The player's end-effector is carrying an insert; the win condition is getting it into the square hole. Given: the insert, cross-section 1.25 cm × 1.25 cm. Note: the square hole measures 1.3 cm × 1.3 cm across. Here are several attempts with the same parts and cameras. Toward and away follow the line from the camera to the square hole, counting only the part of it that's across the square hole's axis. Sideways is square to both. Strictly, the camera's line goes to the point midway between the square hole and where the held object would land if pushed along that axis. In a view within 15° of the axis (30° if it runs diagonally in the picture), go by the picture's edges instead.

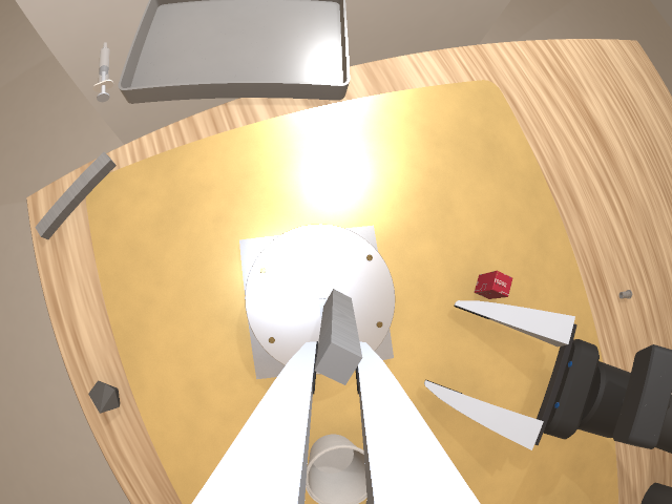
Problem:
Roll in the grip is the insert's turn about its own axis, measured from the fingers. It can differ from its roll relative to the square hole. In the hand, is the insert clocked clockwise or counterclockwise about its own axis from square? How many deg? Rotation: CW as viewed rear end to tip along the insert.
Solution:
28.5° clockwise

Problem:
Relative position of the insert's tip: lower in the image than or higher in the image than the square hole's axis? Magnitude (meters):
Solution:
0.0029 m higher

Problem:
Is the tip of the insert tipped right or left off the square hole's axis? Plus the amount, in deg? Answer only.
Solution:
8.0° right

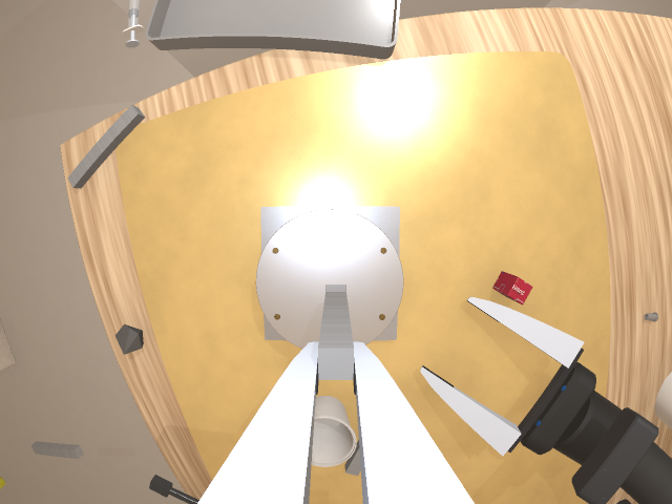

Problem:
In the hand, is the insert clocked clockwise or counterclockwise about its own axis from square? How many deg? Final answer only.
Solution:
0.0°

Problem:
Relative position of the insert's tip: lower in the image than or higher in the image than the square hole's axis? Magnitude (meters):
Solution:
0.0000 m

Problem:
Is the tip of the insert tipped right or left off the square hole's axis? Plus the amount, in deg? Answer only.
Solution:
0.0°

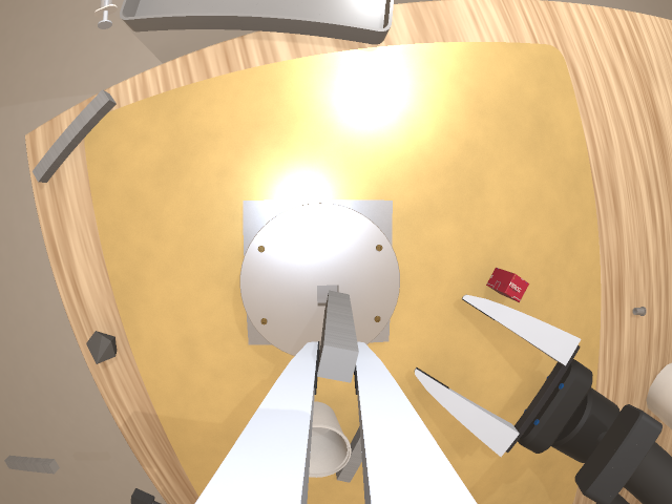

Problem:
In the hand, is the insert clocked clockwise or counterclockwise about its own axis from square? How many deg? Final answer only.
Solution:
12.1° clockwise

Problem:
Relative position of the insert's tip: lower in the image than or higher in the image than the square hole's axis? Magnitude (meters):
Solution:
0.0032 m lower

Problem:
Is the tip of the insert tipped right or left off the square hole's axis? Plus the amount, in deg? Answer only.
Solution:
5.1° right

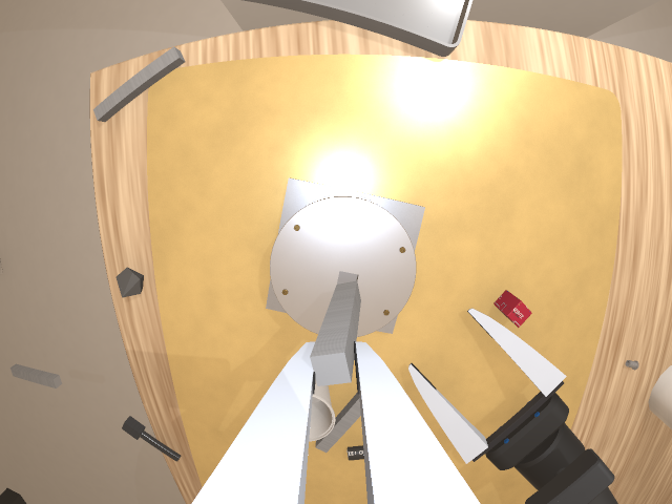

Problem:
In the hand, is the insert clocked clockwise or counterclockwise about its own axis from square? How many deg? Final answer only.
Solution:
11.8° counterclockwise

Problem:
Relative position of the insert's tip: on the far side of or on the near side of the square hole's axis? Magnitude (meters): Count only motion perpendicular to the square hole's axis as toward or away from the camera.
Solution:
0.0012 m to the near side

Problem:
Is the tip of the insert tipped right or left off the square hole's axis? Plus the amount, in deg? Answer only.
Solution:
4.7° right

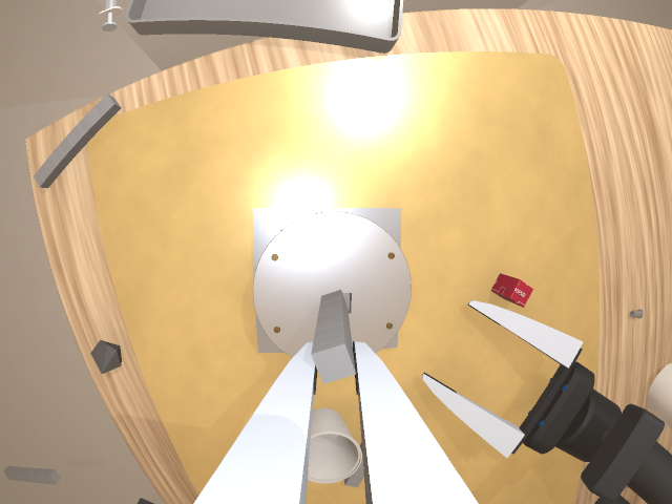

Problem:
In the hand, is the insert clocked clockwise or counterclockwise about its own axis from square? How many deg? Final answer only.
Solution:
18.8° counterclockwise

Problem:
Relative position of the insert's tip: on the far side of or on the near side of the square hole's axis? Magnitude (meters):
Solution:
0.0035 m to the near side

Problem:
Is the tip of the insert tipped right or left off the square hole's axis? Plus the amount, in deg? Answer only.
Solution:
5.9° right

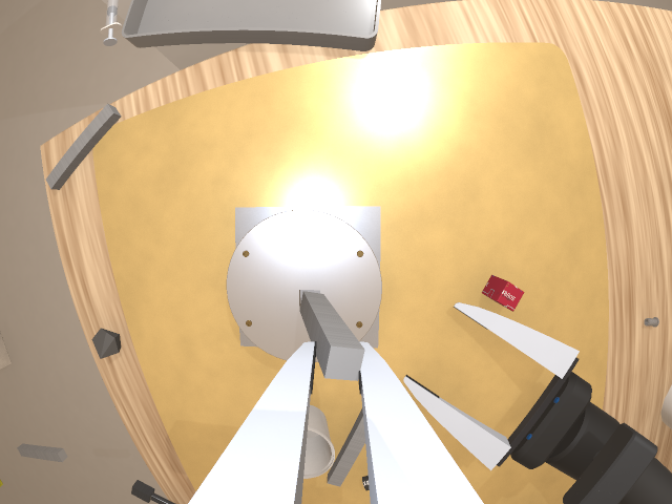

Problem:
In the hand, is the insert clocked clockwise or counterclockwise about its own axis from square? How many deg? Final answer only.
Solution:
10.8° clockwise

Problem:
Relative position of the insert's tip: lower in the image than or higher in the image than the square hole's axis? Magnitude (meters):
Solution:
0.0006 m higher

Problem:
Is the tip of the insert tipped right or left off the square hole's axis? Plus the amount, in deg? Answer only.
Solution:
11.0° left

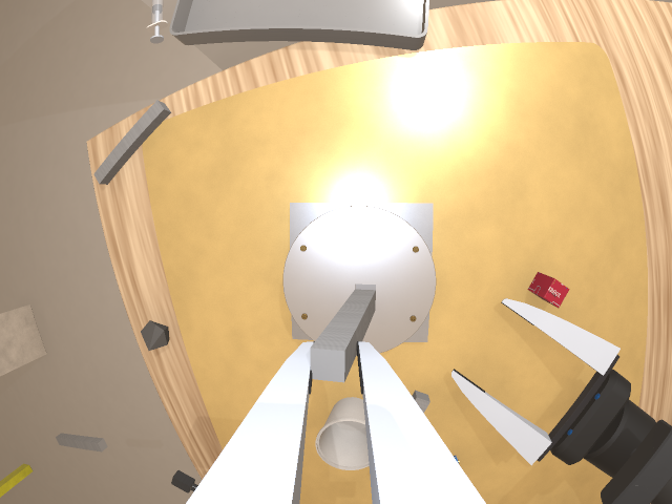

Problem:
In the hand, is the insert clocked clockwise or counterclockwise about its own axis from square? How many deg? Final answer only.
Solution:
0.2° counterclockwise

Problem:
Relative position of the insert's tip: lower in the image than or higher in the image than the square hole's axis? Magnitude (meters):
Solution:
0.0000 m

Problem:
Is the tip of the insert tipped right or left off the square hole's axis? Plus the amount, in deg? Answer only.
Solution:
7.2° right

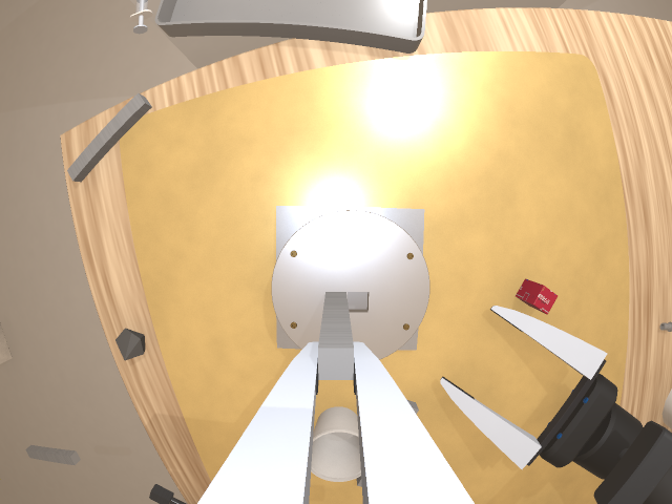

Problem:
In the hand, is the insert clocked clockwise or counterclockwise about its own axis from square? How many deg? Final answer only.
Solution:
0.0°

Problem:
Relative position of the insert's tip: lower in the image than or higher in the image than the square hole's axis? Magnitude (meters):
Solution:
0.0010 m higher

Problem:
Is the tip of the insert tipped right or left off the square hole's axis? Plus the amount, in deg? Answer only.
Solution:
0.0°
